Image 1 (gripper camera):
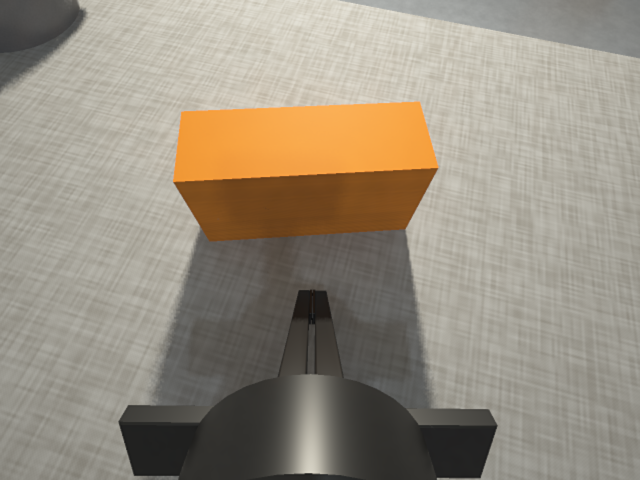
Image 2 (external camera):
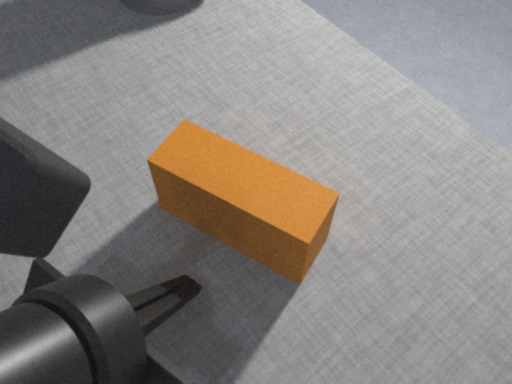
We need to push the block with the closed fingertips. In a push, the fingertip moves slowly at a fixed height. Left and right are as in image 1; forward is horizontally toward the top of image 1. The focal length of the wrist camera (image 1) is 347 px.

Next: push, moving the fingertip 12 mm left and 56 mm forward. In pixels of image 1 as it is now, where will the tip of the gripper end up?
[290, 194]

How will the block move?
It slides, and turns clockwise by about 20° (seen from above).

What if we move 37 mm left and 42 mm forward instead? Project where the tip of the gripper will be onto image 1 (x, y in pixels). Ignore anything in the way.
[242, 215]

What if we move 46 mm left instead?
[214, 293]
